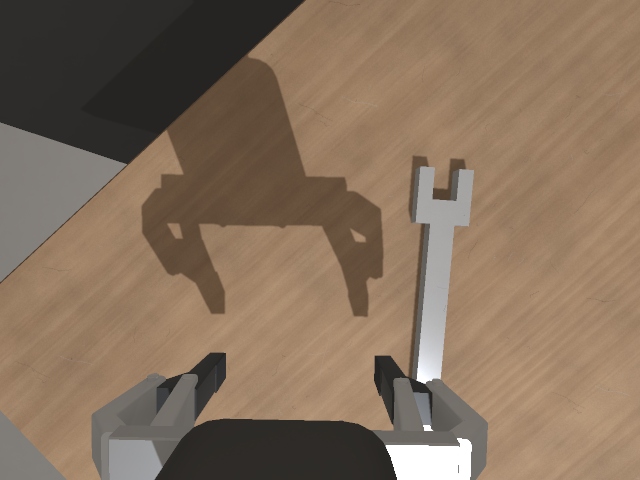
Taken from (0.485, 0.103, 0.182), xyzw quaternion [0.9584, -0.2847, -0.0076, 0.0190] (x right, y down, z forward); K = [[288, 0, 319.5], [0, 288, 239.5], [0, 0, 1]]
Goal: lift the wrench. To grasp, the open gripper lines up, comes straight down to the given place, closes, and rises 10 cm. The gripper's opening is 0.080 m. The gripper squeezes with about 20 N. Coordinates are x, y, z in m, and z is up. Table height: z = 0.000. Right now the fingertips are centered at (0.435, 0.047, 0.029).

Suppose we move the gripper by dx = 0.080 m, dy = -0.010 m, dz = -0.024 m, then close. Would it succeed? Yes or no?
Yes

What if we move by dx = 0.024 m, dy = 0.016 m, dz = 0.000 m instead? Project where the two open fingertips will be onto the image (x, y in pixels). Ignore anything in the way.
(246, 317) and (396, 319)

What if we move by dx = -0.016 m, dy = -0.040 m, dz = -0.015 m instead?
(249, 423) and (383, 425)

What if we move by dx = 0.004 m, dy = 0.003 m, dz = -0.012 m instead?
(236, 346) and (373, 349)

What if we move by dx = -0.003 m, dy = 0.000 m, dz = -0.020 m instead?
(232, 352) and (364, 354)

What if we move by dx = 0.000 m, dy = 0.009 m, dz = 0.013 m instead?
(207, 362) and (369, 365)
